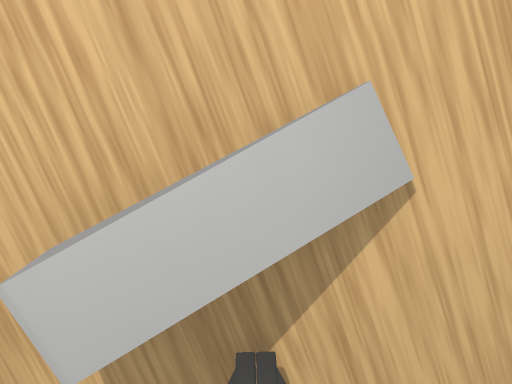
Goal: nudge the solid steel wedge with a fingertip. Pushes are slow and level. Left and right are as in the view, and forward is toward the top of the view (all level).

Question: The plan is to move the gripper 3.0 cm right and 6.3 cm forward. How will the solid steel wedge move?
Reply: It slides, and turns counterclockwise by about 15° (seen from above).
